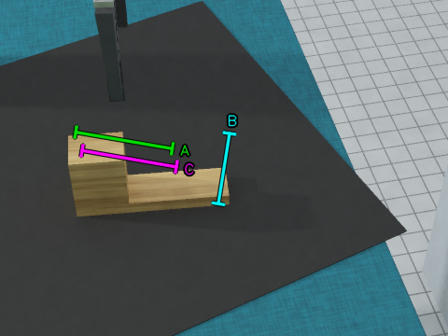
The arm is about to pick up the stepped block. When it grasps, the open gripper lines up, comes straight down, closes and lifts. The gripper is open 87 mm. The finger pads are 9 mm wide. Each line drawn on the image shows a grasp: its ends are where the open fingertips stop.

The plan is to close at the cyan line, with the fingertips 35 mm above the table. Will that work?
No.
